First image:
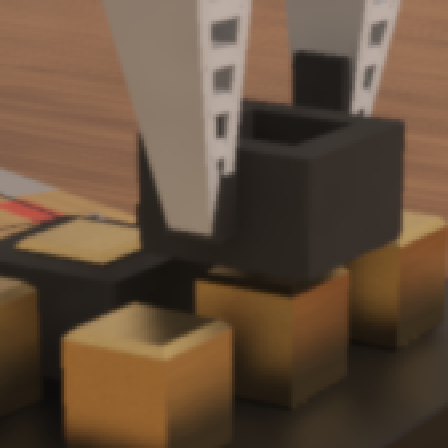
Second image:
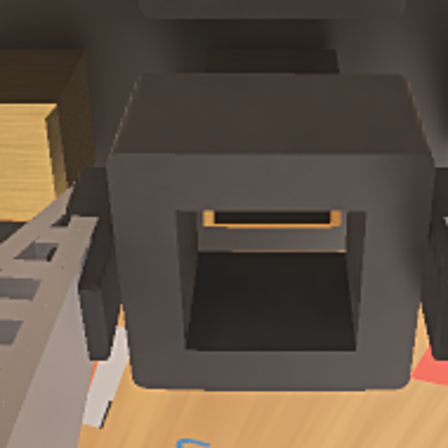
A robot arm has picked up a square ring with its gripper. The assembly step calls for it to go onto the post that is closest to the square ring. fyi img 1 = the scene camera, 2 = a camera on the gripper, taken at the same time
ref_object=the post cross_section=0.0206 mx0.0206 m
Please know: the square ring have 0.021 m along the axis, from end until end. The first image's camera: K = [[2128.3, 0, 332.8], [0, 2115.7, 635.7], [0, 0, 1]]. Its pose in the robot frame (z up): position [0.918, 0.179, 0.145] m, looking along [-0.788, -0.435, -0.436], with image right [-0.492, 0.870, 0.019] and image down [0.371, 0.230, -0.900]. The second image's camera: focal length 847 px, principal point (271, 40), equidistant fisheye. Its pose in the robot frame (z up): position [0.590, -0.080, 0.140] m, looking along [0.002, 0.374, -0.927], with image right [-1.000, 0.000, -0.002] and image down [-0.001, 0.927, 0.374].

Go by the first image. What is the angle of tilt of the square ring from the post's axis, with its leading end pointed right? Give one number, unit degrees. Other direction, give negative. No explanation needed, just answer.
0
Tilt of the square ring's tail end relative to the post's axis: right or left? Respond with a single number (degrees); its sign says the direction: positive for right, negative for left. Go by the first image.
0
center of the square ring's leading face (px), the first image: (272, 244)
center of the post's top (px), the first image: (273, 267)
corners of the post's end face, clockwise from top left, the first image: (207, 271), (257, 249), (337, 263), (289, 286)
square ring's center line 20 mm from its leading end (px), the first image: (273, 135)
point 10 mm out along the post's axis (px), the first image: (273, 214)
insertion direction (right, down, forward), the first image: [-0.02, 0.90, 0.44]
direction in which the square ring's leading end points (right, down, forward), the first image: [-0.02, 0.90, 0.44]
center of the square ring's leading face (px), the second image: (271, 190)
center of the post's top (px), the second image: (272, 174)
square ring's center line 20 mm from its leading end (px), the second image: (270, 278)
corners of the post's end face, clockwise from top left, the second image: (209, 120), (334, 120), (330, 224), (213, 224)
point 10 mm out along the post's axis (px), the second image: (271, 213)
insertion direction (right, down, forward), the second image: [0.00, -0.37, 0.93]
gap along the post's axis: 4.5 mm
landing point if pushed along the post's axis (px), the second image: (271, 173)
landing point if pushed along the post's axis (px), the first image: (272, 267)
